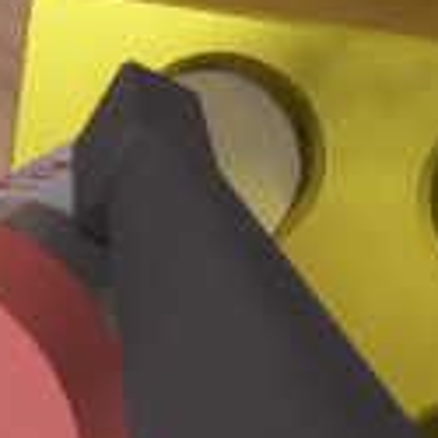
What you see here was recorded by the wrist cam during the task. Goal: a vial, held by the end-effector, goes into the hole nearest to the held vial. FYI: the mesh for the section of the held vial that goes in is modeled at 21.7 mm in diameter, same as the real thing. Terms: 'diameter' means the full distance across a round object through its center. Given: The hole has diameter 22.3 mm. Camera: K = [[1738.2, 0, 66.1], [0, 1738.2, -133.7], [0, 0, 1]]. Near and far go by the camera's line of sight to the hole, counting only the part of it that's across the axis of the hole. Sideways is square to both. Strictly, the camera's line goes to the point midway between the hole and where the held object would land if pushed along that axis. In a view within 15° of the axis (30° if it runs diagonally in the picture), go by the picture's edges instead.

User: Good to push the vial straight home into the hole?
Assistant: No. Swing the vial's tail end 5° to the right and 2° away from the viewer, pivoting on its tip. Shift the vial 1 mm to the right. Then slide it straight in.
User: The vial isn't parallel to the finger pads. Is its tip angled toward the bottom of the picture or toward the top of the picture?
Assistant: Down
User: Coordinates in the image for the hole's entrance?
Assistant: (221,154)
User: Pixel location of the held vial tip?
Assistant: (210,160)
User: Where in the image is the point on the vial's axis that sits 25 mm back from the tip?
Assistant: (166,200)
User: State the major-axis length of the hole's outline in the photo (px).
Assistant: 185
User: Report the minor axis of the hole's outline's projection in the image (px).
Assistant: 175
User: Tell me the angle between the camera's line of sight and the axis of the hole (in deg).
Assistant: 16
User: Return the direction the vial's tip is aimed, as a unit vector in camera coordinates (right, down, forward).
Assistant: [0.26, -0.01, 0.96]
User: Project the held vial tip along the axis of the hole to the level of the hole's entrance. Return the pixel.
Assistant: (213,154)
